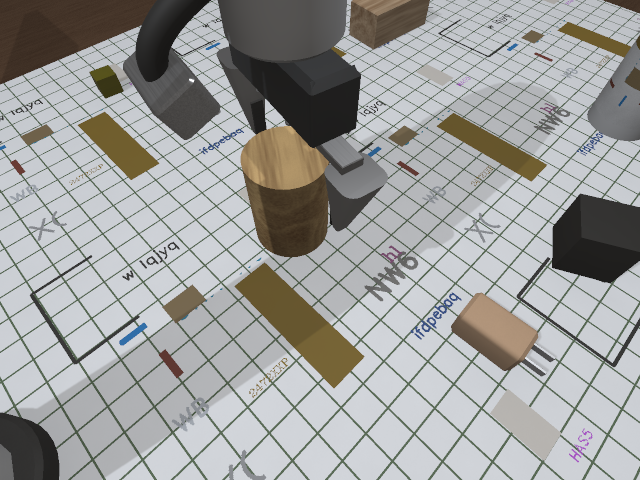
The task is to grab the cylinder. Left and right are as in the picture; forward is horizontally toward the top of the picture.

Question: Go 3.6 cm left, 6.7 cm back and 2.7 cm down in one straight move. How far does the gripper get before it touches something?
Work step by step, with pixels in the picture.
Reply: Path of the gripper's tip: (295, 174) to (240, 275)
Height above the table: 7.0 cm to 4.3 cm
Nothing is in the way.
Answer: All the way
